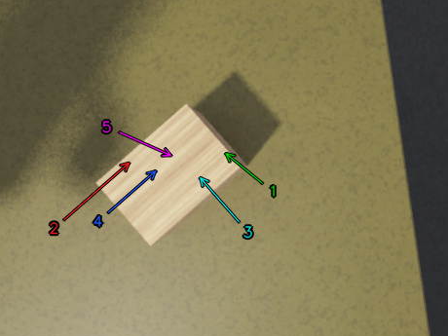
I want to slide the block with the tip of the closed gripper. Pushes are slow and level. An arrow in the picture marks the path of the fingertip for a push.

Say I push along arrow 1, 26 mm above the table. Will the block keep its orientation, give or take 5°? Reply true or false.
false
